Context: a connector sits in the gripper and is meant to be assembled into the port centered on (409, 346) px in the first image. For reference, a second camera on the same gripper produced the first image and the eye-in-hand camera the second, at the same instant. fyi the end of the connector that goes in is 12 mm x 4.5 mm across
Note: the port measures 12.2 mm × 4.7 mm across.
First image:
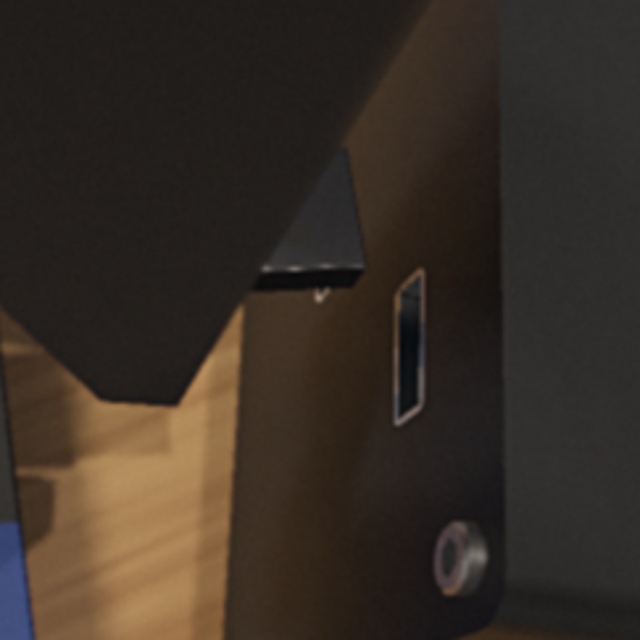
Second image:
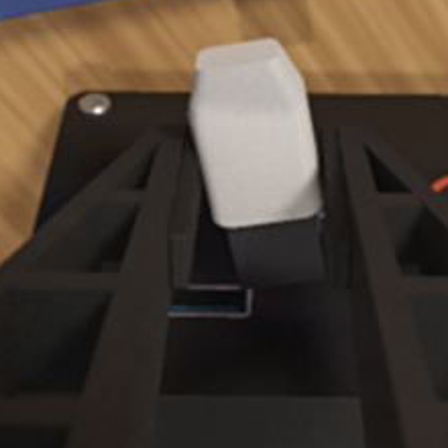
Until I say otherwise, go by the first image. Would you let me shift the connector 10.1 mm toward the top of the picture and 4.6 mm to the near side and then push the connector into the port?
No. That move goes the wrong way. Tilt the connector's tail end 13° toward the top of the picture, pivoting on its leading end. Shift the connector 10.1 mm toward the bottom of the picture and 4.6 mm to the near side. Then push it straight in.
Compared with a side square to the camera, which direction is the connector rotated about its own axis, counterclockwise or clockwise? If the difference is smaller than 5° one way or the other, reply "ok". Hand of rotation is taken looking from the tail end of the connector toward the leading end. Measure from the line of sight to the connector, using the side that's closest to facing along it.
counterclockwise
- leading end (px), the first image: [350, 216]
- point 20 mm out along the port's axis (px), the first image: [186, 305]
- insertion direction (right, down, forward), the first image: [0.97, 0.17, 0.20]
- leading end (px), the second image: [284, 275]
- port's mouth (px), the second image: [204, 301]
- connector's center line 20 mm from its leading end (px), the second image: [258, 153]
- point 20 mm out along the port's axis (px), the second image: [200, 194]
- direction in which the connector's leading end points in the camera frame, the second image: [0.18, 0.85, 0.49]
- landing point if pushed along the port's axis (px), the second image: [283, 305]
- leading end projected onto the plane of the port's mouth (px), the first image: [414, 229]
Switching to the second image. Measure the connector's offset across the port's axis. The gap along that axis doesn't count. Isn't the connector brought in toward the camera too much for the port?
Yes
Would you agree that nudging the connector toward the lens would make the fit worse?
Yes
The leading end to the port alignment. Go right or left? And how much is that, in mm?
11.1 mm left
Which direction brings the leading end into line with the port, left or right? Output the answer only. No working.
left
